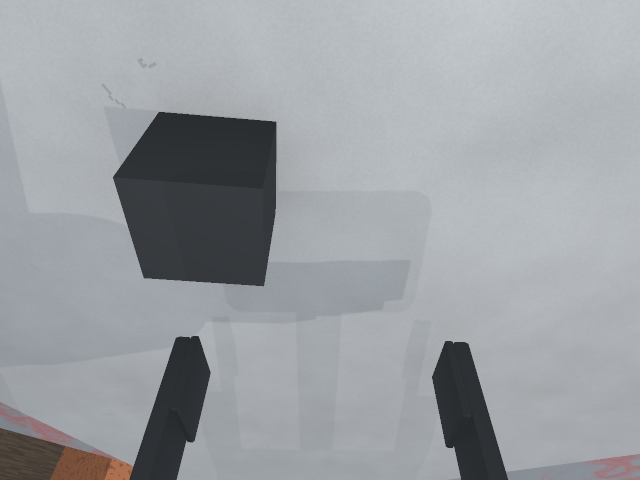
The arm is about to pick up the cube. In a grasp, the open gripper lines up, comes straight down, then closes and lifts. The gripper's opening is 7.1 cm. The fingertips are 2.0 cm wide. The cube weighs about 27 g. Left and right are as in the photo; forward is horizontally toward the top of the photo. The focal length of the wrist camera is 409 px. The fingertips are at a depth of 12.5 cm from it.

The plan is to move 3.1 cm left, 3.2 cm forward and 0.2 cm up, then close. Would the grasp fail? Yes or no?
Yes
